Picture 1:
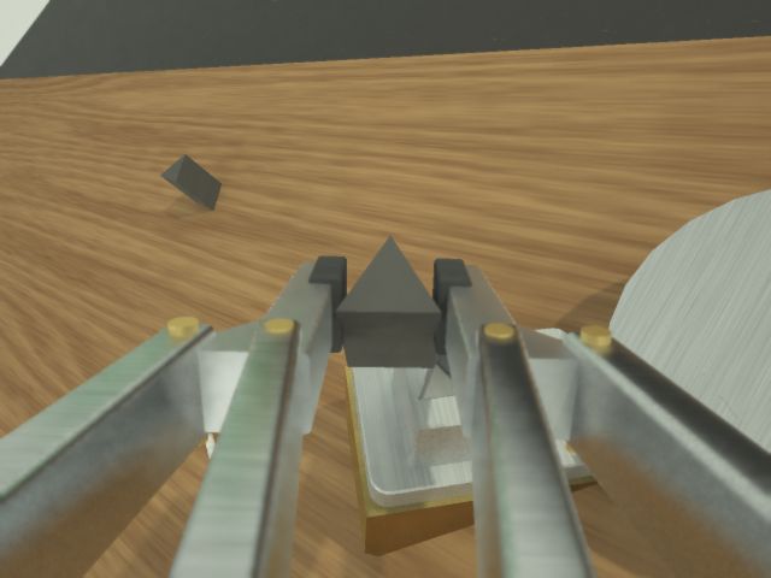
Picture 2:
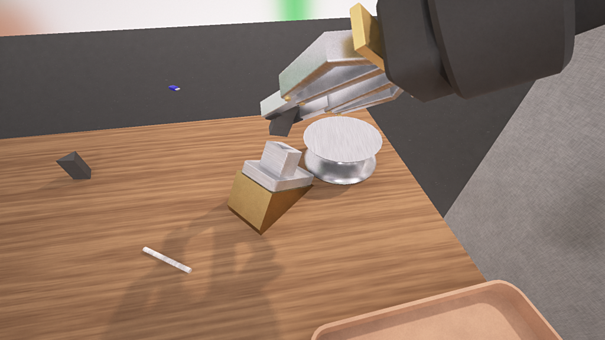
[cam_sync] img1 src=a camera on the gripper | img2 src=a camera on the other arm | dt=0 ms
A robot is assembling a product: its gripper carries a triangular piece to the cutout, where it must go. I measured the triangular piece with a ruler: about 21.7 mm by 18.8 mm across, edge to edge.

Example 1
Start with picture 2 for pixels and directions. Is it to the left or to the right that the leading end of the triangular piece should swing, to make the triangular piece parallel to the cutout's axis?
Right
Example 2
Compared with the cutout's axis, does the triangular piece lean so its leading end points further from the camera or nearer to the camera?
Further
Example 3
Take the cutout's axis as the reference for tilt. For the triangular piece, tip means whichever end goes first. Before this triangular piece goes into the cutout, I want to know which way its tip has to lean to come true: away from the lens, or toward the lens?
Toward the lens
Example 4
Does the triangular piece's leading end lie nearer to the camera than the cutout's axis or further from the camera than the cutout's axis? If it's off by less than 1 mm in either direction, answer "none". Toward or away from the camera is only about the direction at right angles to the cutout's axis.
Nearer
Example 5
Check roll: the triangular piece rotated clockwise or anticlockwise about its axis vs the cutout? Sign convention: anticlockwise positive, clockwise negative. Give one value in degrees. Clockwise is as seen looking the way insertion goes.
-10.9
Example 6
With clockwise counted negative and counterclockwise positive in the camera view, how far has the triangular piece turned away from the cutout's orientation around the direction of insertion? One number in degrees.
-10.9°
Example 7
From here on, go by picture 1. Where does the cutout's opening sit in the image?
(453, 372)
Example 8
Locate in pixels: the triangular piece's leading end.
(391, 344)
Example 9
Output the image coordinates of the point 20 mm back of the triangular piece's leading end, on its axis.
(390, 310)
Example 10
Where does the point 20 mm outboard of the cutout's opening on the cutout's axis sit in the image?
(464, 331)
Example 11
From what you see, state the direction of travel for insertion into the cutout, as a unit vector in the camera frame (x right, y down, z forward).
[-0.04, 0.61, 0.79]
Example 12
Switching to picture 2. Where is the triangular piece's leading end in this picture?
(275, 132)
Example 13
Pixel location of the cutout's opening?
(284, 146)
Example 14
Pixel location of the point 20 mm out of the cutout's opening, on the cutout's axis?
(290, 128)
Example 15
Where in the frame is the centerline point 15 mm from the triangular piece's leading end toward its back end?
(280, 118)
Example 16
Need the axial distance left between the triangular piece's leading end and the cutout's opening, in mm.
12.4
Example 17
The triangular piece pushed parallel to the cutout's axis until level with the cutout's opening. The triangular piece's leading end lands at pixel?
(271, 144)
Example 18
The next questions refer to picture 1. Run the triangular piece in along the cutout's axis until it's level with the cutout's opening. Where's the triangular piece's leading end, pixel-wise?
(389, 368)
